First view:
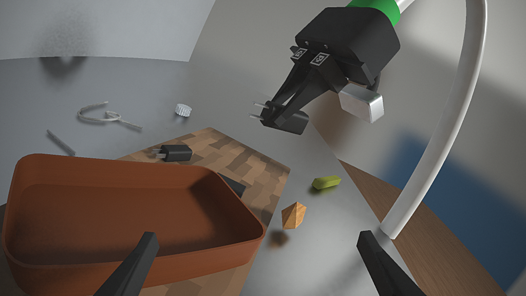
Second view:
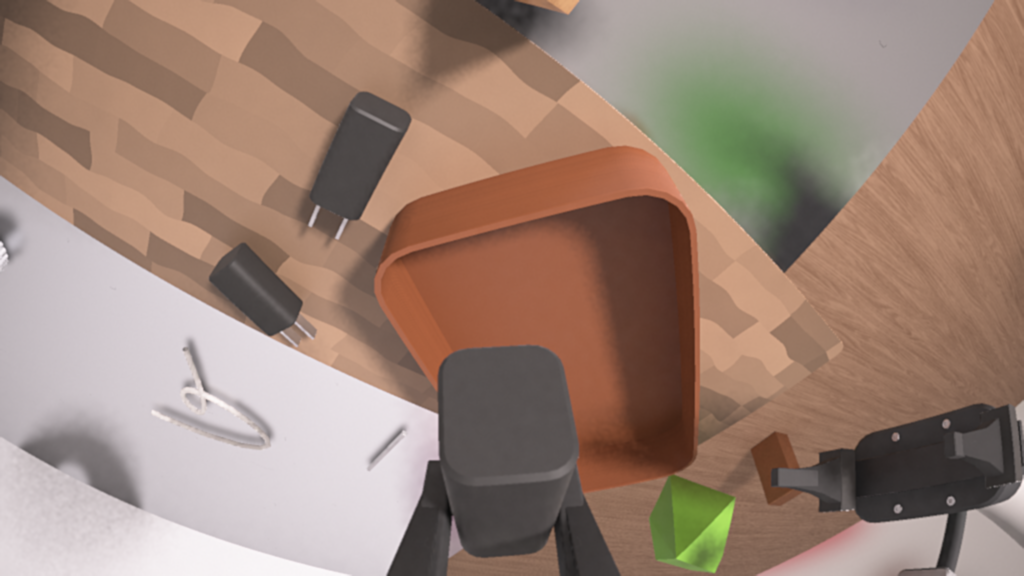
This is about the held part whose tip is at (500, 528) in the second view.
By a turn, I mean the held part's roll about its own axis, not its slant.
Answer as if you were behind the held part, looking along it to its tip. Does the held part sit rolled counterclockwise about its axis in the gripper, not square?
yes

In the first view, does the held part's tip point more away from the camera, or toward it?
toward

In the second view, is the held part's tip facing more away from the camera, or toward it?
away

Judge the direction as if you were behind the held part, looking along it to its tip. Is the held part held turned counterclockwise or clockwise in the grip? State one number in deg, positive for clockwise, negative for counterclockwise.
-4
